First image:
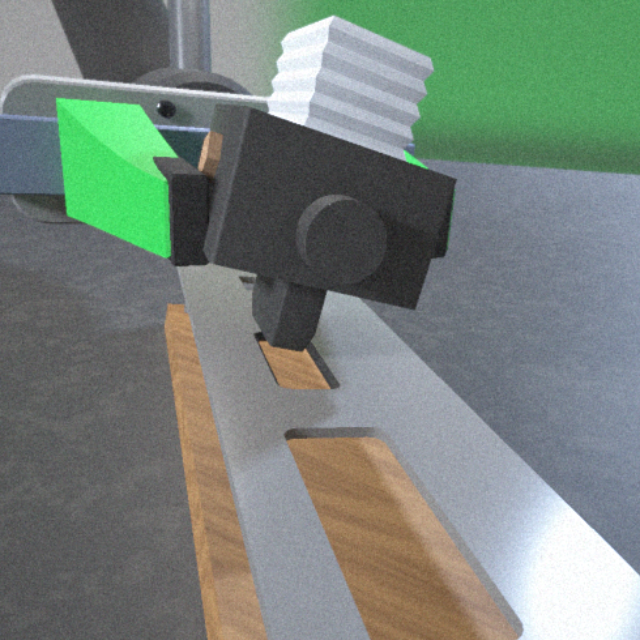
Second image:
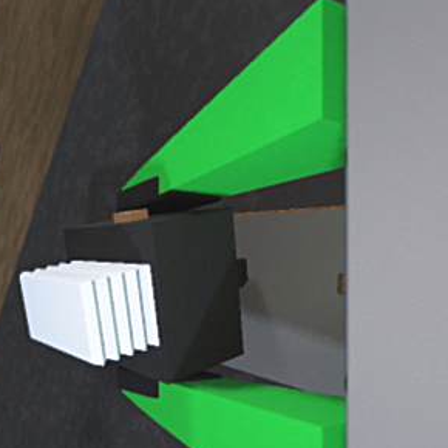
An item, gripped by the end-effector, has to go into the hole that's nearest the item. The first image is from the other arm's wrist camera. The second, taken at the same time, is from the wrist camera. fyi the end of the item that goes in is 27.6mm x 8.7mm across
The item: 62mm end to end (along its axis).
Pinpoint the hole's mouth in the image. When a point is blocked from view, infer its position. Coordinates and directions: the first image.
(294, 358)
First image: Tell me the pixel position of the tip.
(276, 332)
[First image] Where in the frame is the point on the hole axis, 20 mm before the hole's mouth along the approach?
(306, 267)
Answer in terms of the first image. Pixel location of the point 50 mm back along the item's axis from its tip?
(337, 106)
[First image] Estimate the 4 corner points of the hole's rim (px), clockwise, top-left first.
(256, 332), (302, 335), (337, 387), (283, 386)
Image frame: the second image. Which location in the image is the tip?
(219, 268)
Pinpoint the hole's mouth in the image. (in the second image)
(202, 272)
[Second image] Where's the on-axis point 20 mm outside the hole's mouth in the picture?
(156, 276)
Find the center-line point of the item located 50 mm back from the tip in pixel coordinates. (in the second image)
(90, 304)
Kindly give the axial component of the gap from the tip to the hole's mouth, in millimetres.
2.1 mm
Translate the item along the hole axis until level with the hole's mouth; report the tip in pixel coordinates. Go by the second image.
(223, 268)
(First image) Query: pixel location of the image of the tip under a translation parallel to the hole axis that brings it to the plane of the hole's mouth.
(275, 341)
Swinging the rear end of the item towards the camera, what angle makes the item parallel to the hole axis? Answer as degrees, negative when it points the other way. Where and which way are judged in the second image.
-1
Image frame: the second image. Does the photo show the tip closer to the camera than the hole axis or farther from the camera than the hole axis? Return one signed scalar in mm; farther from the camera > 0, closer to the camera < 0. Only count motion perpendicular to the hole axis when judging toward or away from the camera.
-10.1
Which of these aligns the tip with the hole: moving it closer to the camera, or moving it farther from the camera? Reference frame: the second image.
farther
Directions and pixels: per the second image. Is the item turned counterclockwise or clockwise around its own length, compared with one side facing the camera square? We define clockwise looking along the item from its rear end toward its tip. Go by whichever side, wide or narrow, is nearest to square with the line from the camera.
clockwise
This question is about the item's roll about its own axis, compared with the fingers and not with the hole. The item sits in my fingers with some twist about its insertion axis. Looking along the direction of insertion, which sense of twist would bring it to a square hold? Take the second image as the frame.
Counterclockwise
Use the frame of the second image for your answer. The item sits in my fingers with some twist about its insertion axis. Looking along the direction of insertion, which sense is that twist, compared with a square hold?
Clockwise
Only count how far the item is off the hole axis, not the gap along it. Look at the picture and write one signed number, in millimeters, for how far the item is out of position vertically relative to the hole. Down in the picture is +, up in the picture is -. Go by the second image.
-1.1 mm
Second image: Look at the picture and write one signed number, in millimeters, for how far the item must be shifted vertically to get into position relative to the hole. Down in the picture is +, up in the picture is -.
+1.1 mm
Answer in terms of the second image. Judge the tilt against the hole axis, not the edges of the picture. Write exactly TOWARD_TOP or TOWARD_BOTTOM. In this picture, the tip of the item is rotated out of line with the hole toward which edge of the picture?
TOWARD_TOP
